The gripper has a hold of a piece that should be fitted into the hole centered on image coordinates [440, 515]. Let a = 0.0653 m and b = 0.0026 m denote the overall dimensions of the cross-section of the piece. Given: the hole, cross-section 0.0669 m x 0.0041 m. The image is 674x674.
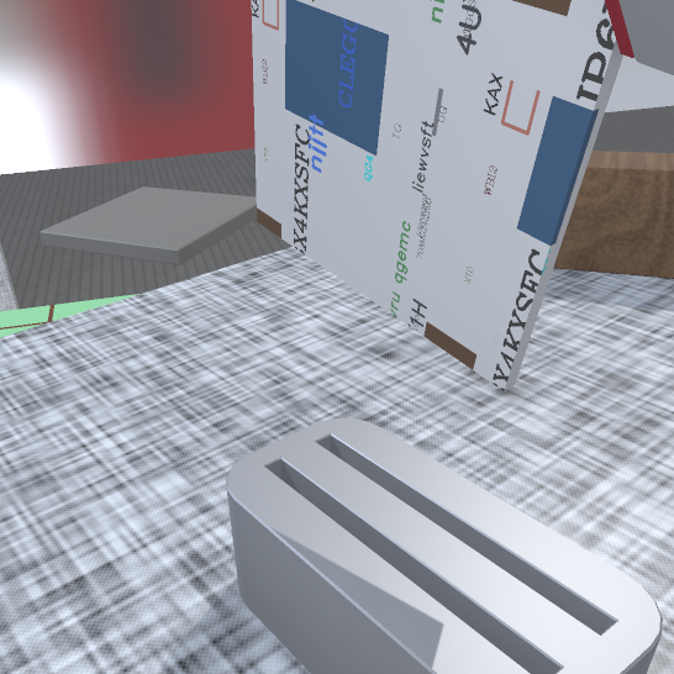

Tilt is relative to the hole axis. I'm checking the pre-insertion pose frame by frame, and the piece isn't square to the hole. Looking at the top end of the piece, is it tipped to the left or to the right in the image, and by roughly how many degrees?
To the right, about 5°

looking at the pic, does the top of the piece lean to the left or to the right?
right

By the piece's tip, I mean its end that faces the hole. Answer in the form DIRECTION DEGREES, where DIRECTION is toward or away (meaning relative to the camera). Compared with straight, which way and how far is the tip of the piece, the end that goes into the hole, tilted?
away 11

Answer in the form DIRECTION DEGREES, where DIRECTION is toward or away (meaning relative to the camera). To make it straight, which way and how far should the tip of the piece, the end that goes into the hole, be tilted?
toward 11

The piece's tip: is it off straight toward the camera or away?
Away, by 11°.

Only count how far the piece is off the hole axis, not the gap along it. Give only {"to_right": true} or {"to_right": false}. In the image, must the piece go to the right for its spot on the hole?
{"to_right": true}

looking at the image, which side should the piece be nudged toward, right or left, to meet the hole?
right

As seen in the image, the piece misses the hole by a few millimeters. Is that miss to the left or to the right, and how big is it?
To the left, 15 mm

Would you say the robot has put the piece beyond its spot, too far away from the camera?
Yes

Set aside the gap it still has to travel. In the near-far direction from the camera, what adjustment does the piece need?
Move it nearer the camera.

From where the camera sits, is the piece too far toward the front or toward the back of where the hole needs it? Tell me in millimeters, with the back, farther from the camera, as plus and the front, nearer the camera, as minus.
+20 mm
